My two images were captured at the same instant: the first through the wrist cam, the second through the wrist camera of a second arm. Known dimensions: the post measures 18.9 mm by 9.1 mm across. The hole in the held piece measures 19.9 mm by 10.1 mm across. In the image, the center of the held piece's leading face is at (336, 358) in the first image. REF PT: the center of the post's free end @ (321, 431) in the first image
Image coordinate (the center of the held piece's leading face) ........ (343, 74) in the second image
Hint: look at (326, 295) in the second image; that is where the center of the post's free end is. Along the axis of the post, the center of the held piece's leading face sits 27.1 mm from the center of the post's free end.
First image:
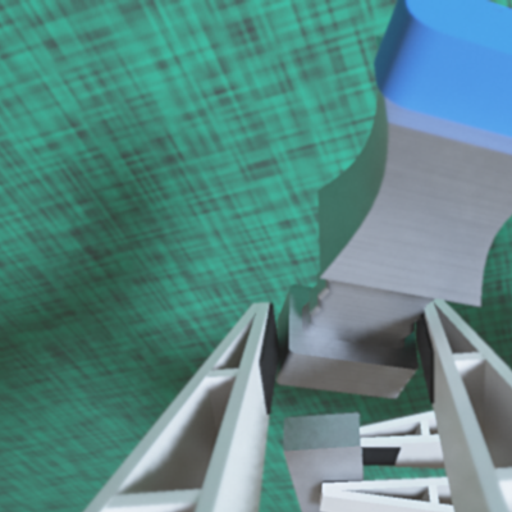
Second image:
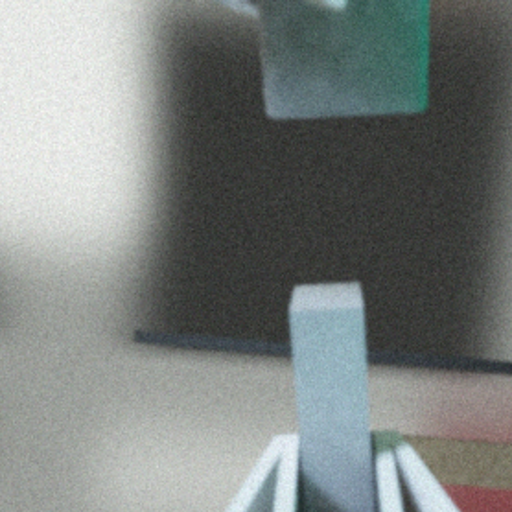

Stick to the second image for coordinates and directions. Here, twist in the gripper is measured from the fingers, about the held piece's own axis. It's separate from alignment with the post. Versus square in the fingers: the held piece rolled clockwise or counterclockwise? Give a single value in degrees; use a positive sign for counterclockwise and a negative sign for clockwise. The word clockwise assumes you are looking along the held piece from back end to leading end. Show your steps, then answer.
Across its leading end, its midline runs from (270, 77) to (416, 71)
Square in the fingers, that would run from (270, 77) to (416, 71)
So it's rolled about 0°
Answer: 0
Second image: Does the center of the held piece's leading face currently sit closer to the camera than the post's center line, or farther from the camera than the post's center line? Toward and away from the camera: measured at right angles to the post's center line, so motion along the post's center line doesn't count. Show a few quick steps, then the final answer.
The second image: leading end at (343, 74), post at (326, 295)
The first image: leading end at (336, 358), post at (321, 431)
Let g be the gap along the axis, d the offset away from the second image's camera, and s the offset to the right in the second image
s ≈ 3.8 mm
In the second image it looks 25.7 mm out along the axis: 0.99 g + 0.17 d = 25.7
In the first image it looks 6.1 mm across the axis (right is positive): -0.99 d + 0.14 s = 6.1
Solving: g = 26.9 mm, d = -5.6 mm
Answer: closer
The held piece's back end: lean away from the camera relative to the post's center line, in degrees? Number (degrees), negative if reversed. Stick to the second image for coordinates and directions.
-21
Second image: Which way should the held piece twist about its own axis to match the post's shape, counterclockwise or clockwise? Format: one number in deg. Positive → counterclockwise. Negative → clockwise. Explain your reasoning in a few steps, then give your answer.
Across its leading end, its midline runs from (270, 77) to (416, 71)
Matched to the post, that would run from (270, 77) to (416, 71)
So it's rolled about 0°
Answer: 0
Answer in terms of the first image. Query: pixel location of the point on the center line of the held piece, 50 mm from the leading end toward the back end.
(428, 190)
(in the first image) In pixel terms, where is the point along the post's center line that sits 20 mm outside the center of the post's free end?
(314, 391)
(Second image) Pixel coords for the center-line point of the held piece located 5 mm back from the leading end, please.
(341, 29)
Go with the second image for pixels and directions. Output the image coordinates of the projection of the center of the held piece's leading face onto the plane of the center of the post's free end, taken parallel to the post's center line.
(356, 301)
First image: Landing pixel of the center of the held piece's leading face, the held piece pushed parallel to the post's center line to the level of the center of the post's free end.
(343, 416)
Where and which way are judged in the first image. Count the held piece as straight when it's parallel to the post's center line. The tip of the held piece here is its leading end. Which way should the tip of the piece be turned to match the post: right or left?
Right
